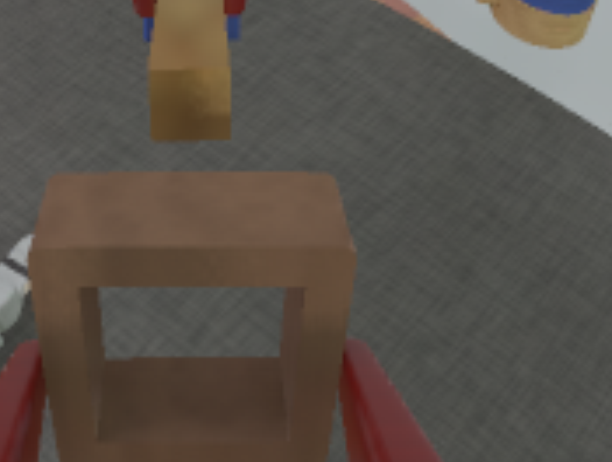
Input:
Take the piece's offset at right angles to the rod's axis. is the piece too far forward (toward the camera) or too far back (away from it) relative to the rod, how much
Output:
too far back, 14.2 mm
